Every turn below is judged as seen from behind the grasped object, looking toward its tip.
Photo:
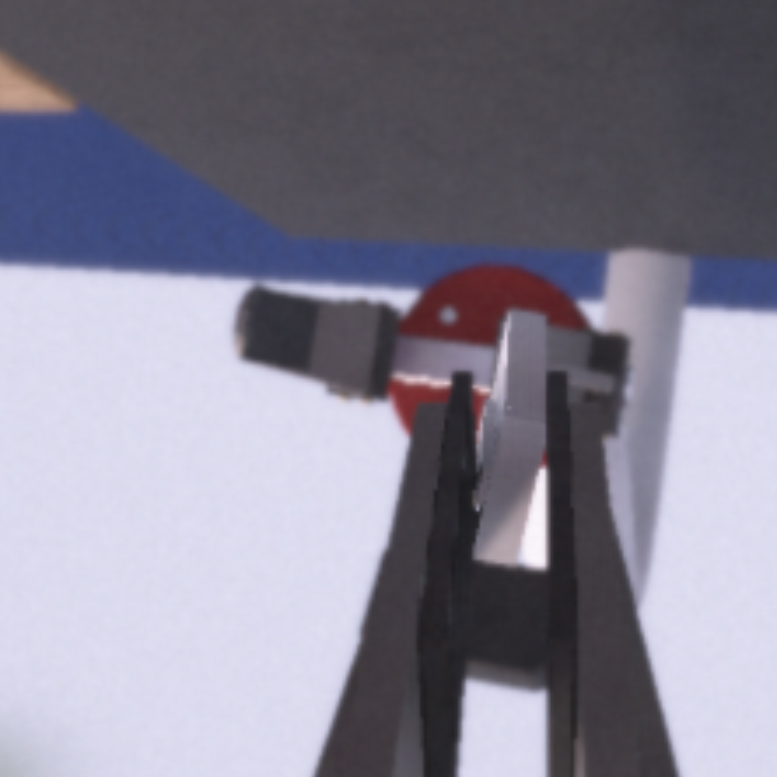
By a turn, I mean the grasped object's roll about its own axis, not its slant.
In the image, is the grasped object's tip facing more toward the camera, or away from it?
away
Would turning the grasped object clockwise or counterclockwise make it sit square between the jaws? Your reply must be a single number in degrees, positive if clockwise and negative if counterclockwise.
-11
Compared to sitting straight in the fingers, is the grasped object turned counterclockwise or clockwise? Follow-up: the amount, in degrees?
11° clockwise
